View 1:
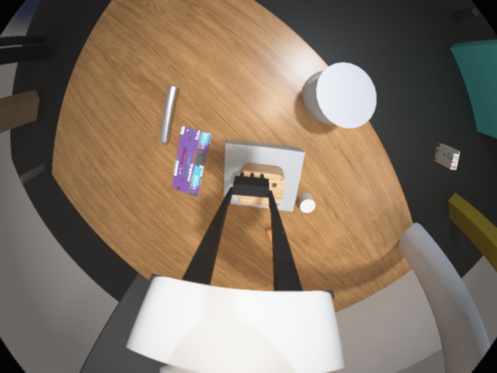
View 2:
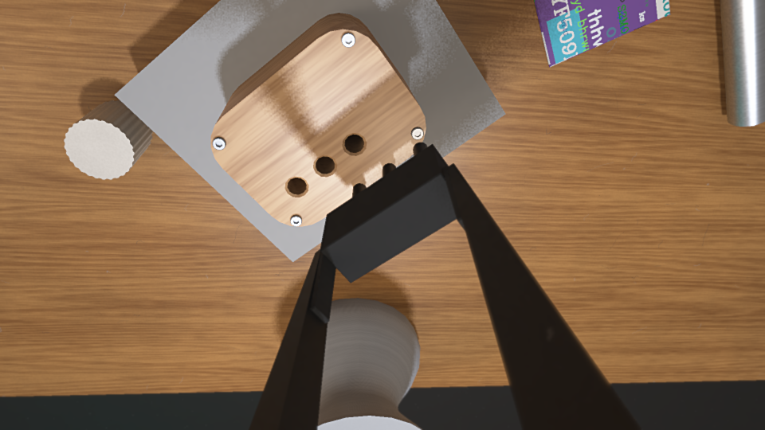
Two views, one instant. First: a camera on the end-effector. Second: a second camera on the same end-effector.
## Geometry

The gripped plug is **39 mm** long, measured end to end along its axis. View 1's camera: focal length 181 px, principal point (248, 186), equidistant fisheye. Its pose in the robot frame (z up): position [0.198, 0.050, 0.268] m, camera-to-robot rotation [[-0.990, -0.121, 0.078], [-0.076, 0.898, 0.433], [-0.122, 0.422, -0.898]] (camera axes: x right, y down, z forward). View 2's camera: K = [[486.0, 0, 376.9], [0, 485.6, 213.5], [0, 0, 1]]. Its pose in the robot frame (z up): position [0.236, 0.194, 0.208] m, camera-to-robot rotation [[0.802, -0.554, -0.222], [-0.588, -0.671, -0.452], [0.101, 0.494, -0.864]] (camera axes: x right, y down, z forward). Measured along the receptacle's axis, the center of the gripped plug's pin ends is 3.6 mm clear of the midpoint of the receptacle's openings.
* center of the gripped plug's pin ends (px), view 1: (252, 174)
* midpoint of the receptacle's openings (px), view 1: (264, 184)
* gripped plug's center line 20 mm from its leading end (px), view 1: (251, 182)
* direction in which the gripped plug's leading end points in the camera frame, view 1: [0.06, -0.50, 0.87]
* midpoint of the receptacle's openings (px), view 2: (325, 166)
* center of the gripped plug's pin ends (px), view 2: (389, 169)
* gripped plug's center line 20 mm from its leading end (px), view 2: (391, 197)
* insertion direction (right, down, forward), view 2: [-0.10, -0.49, 0.86]
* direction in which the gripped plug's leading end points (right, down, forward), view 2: [0.00, -0.48, 0.88]
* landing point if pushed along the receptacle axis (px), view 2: (388, 165)
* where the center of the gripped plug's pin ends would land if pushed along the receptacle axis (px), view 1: (252, 173)

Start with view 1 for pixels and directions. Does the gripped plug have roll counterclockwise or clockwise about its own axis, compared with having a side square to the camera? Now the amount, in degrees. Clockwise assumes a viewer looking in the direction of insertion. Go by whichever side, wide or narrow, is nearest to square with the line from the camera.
0°

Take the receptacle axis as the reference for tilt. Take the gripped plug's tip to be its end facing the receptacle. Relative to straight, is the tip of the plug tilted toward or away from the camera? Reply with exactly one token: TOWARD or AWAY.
TOWARD

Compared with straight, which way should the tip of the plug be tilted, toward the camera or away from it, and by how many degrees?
Away from the camera, 4°

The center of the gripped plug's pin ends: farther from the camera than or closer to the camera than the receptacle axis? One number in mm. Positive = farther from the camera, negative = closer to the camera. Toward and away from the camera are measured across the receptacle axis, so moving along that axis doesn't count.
-11

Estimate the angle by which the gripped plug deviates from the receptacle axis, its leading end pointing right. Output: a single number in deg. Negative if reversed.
-4

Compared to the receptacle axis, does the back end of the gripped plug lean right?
yes

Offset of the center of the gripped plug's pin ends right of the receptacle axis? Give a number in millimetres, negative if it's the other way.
-17

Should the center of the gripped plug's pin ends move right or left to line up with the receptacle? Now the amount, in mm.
17 mm right

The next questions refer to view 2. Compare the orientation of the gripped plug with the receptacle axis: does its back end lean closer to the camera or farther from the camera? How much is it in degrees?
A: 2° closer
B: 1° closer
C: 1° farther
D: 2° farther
A

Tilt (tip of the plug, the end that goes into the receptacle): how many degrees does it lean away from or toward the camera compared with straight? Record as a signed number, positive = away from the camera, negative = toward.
2°
